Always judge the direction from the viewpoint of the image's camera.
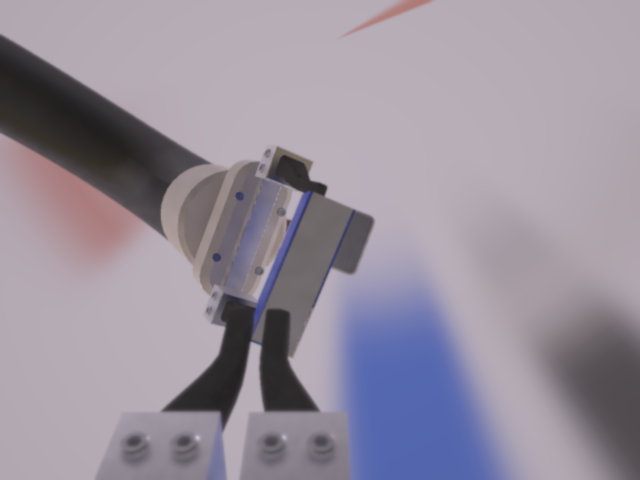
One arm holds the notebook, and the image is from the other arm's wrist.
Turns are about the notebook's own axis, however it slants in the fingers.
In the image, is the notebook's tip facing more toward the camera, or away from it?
Toward
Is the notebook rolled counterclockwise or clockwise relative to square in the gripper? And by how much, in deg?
2° clockwise
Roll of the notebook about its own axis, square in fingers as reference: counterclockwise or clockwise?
Clockwise
